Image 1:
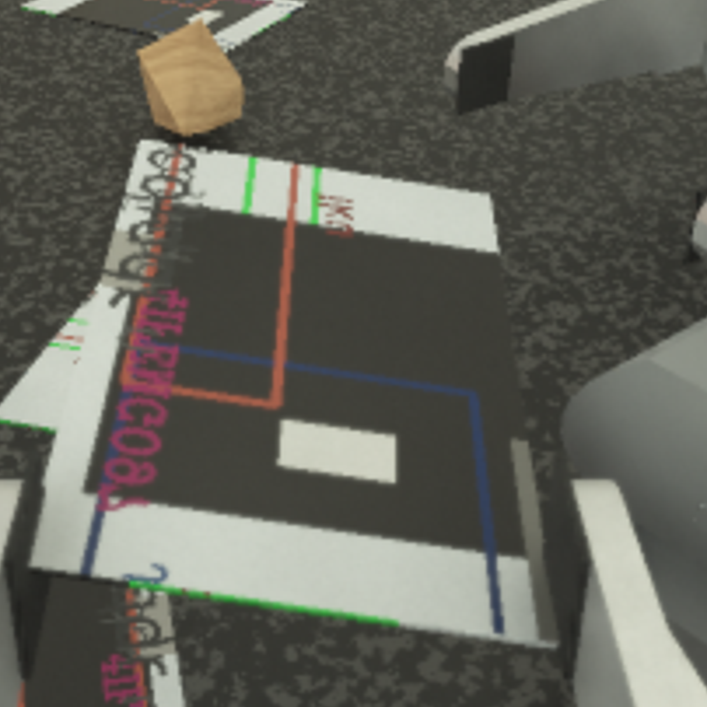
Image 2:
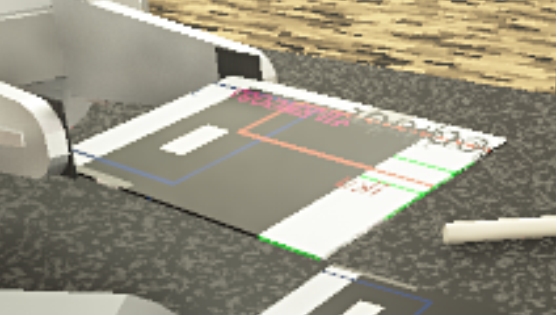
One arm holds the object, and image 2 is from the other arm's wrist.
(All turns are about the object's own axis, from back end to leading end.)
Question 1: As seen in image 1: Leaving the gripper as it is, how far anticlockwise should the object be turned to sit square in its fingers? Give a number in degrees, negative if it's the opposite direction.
9
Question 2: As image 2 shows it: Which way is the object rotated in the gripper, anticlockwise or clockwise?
Anticlockwise
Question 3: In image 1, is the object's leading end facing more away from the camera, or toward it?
Away
